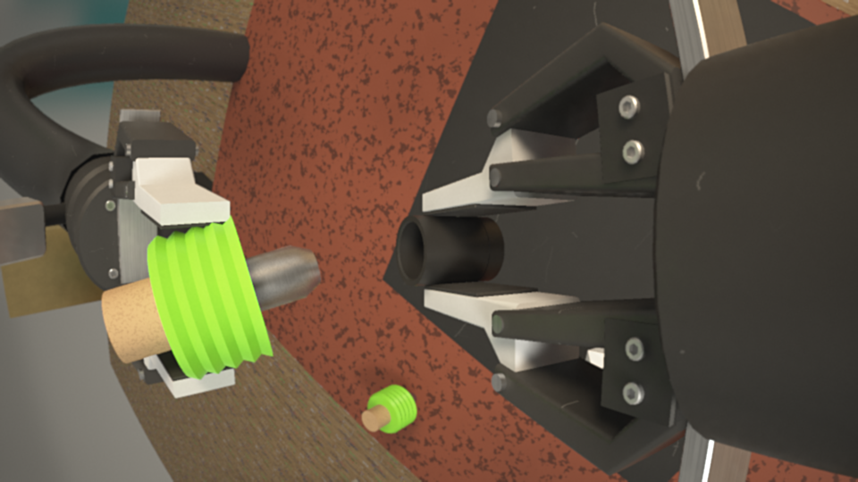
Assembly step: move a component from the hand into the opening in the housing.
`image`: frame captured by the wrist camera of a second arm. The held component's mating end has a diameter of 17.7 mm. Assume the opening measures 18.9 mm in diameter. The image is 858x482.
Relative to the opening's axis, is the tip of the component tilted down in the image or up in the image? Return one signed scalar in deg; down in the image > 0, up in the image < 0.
-15
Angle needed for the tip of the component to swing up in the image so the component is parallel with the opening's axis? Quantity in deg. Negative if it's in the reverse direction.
-15
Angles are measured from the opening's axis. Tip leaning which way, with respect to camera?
Toward the camera.
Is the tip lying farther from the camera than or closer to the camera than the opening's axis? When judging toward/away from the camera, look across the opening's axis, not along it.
farther
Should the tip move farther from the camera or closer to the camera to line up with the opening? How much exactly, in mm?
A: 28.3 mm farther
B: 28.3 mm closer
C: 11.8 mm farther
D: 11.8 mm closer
D
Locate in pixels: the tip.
[314, 266]
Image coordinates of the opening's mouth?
[410, 250]
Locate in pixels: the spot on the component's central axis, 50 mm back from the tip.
[169, 310]
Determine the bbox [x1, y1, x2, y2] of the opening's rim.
[398, 222, 423, 279]
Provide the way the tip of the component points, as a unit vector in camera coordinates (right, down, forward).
[0.86, -0.27, 0.43]
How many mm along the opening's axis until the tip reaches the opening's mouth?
29.4 mm
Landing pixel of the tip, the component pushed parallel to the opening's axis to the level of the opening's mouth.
[395, 263]
